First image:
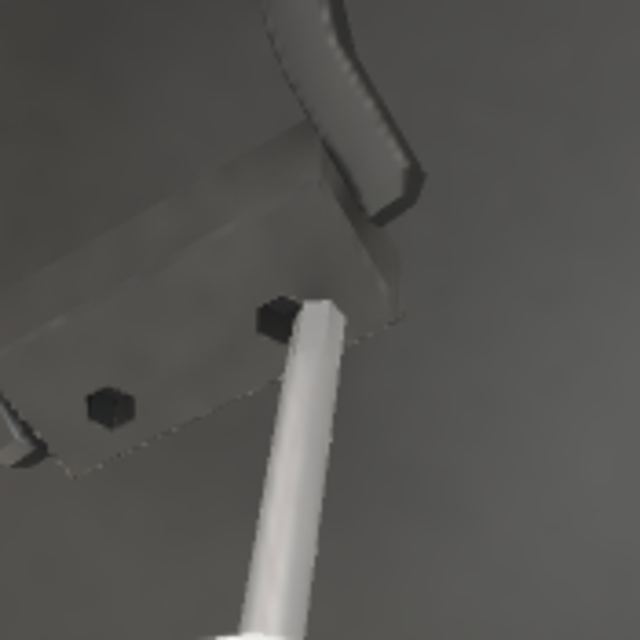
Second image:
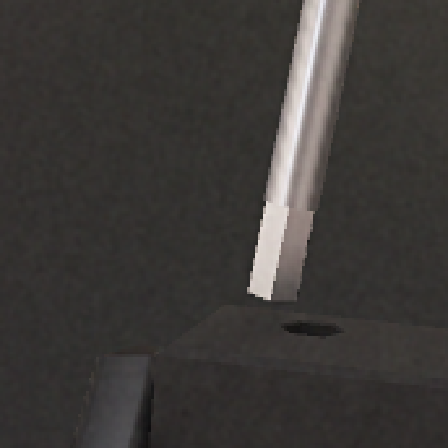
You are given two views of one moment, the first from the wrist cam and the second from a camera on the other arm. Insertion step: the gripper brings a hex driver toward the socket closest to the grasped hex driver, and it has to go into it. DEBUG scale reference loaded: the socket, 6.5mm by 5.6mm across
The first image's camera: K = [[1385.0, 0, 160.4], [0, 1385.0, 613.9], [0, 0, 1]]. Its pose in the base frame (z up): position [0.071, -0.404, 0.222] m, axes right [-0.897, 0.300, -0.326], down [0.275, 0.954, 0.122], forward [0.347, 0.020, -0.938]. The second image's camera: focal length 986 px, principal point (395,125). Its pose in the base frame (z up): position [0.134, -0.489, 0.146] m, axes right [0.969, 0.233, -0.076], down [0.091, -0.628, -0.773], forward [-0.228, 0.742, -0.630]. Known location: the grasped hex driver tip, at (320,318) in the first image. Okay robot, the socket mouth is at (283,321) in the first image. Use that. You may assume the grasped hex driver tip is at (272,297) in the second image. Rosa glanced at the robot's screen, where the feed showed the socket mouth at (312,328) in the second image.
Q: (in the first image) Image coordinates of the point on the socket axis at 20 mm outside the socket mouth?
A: (282,424)

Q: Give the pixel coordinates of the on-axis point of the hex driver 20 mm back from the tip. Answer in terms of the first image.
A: (302,433)

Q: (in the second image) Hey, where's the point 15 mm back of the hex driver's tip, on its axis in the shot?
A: (300,157)

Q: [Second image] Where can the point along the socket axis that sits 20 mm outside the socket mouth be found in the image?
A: (328,137)

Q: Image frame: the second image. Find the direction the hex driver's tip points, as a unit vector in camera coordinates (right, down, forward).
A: [-0.20, 0.98, 0.05]

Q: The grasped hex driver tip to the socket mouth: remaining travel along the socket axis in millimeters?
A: 2.7 mm

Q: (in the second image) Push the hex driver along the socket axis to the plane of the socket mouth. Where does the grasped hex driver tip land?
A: (270,322)

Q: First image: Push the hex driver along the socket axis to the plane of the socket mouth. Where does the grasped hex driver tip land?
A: (319,305)

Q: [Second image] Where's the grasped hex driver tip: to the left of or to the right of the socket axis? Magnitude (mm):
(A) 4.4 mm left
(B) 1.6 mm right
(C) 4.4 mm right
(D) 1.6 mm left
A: A

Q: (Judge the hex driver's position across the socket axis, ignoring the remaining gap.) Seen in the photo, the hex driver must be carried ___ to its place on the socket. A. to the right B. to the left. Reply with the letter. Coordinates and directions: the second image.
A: A

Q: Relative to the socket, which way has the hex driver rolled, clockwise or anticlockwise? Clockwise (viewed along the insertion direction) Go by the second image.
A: clockwise
